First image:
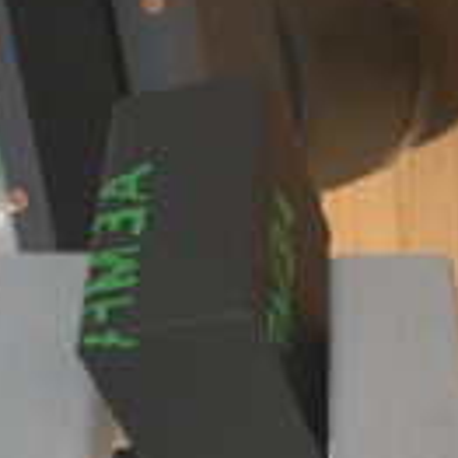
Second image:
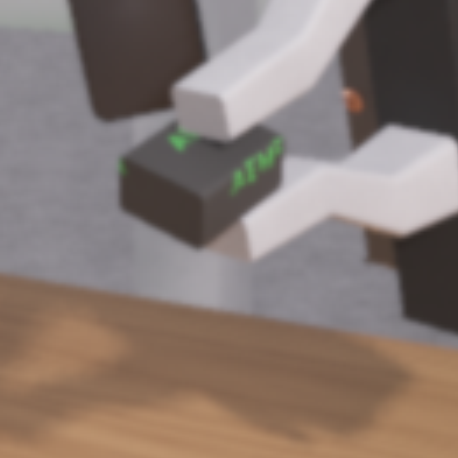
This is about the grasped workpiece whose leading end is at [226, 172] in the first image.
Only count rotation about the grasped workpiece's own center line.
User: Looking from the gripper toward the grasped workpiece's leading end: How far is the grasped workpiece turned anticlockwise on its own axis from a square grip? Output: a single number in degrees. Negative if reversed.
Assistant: 15.6

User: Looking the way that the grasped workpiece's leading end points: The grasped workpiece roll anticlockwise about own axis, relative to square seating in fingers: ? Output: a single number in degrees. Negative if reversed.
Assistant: 15.6
